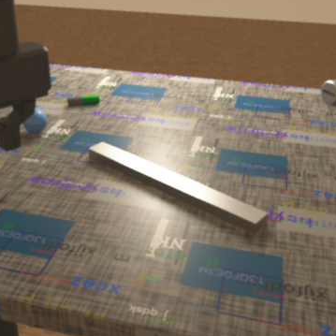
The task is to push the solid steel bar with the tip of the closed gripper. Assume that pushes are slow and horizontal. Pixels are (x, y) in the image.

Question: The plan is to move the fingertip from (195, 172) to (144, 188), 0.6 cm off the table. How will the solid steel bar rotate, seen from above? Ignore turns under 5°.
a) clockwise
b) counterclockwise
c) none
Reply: c
